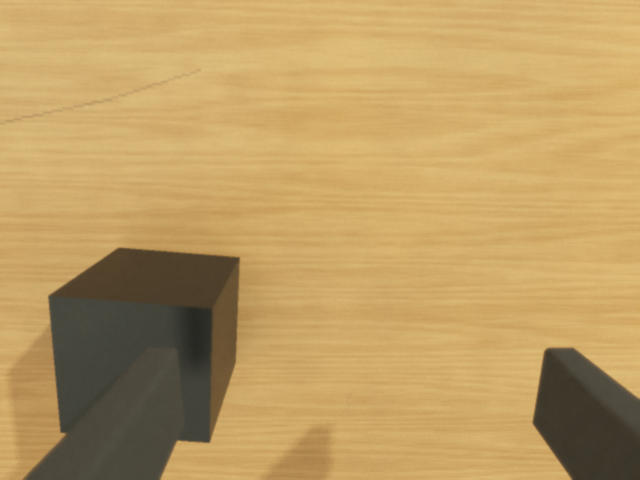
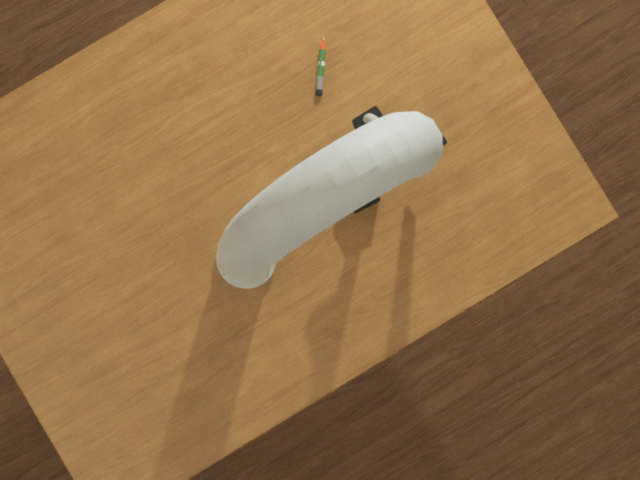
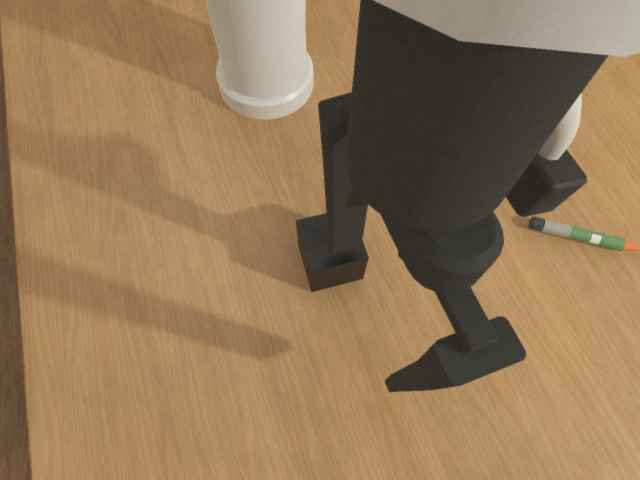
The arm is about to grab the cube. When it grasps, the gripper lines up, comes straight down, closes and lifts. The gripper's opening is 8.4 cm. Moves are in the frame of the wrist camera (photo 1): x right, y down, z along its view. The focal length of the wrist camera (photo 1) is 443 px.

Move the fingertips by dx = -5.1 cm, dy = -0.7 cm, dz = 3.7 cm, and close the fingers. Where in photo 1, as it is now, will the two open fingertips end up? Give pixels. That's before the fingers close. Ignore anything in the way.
[58, 327] and [322, 327]

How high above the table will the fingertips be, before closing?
1.6 cm

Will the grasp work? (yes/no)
yes

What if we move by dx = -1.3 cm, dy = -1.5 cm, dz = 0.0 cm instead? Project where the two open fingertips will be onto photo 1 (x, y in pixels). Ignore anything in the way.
[127, 323] and [484, 323]

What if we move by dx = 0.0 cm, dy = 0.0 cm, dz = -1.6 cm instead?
[157, 414] and [576, 414]

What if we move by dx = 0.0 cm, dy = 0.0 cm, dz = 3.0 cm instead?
[212, 355] and [489, 355]

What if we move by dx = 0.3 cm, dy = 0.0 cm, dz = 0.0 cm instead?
[193, 388] and [549, 388]

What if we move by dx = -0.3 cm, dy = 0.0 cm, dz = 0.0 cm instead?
[168, 388] and [525, 388]
